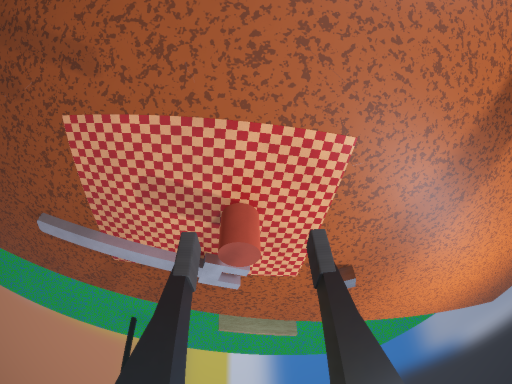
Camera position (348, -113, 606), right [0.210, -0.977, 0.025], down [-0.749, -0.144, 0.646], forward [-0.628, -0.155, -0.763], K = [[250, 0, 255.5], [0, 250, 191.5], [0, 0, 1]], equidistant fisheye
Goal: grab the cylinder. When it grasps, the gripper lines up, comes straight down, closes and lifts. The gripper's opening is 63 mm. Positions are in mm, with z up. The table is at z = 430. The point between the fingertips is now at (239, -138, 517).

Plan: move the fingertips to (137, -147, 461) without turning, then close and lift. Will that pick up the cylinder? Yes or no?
No

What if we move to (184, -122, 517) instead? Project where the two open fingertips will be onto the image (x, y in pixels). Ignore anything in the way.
(175, 281) and (259, 282)

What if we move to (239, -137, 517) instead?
(198, 241) and (307, 238)
